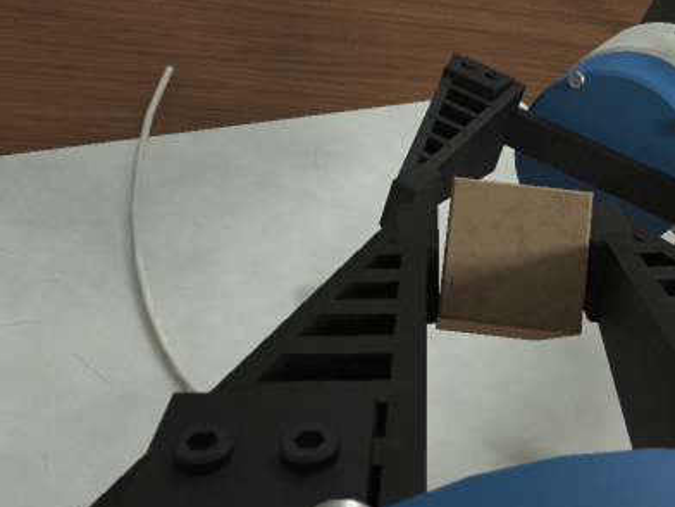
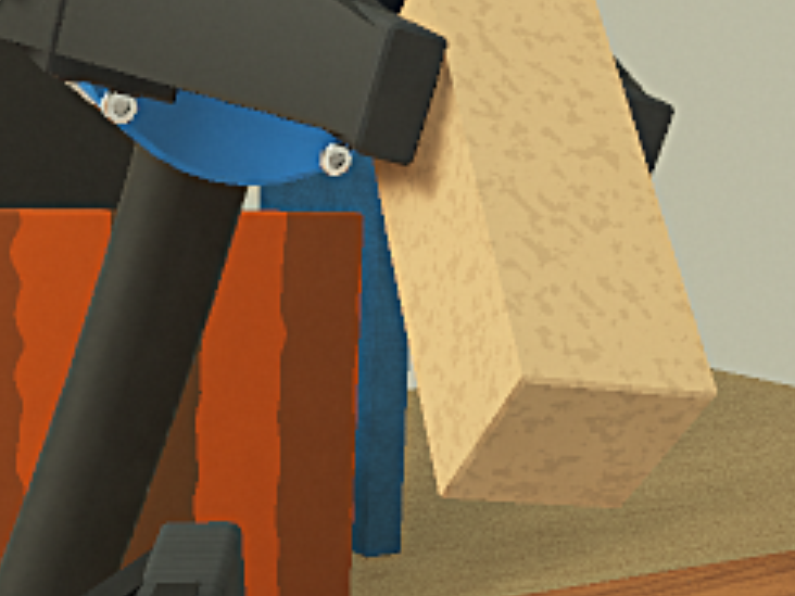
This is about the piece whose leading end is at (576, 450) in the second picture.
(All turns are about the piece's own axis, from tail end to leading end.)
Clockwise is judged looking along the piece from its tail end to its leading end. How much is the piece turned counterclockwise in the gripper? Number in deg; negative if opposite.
-7
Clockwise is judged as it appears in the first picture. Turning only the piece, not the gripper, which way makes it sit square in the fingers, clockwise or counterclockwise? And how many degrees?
Counterclockwise, 7°
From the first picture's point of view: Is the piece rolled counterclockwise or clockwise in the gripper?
Clockwise
